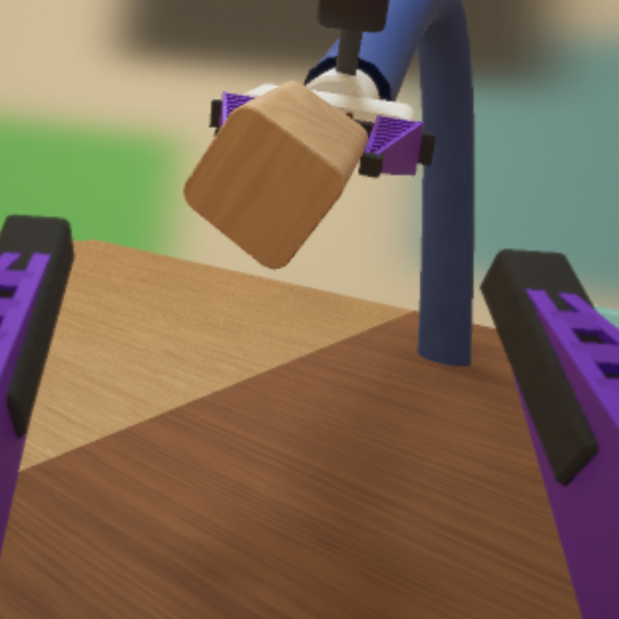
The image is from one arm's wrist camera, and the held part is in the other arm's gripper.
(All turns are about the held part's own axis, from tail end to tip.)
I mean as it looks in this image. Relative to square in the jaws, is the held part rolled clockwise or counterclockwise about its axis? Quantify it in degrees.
clockwise, 28°
